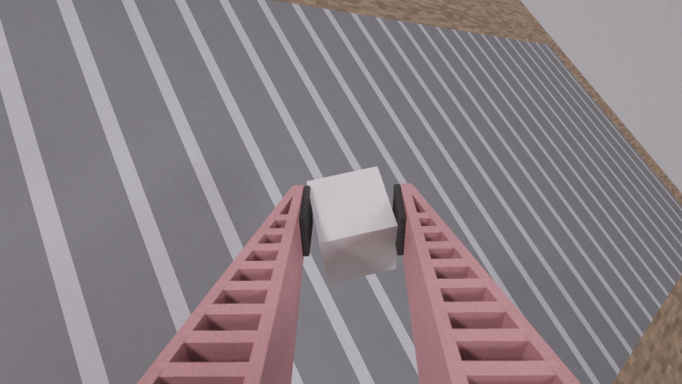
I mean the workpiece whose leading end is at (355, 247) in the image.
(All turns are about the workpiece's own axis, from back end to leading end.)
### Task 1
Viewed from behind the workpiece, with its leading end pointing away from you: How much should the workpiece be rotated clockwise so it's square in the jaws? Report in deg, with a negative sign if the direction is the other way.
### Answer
12
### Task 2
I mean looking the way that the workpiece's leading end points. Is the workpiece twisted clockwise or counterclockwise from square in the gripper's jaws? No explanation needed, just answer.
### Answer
Counterclockwise
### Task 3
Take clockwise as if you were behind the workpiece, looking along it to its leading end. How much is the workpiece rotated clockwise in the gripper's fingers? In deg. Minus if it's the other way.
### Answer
-12
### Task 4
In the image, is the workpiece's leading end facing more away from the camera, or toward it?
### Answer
Away
